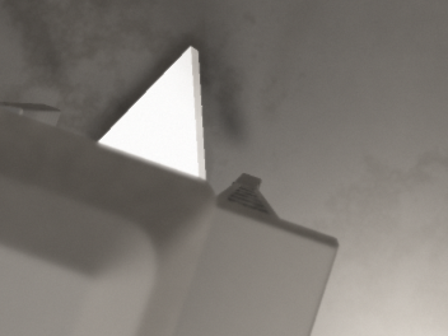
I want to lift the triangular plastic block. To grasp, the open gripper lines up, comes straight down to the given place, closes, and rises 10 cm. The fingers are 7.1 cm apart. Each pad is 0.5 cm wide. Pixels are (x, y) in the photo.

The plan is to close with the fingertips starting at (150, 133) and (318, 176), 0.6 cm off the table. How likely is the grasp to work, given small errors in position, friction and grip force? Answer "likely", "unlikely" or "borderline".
unlikely
